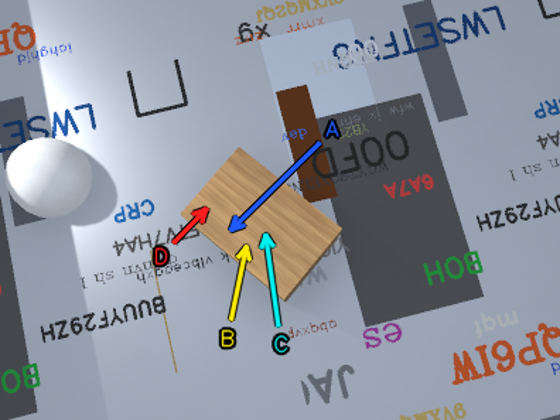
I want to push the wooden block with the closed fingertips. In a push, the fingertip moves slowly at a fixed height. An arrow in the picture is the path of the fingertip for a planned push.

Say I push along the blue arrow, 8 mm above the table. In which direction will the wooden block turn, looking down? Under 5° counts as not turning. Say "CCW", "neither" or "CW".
CCW
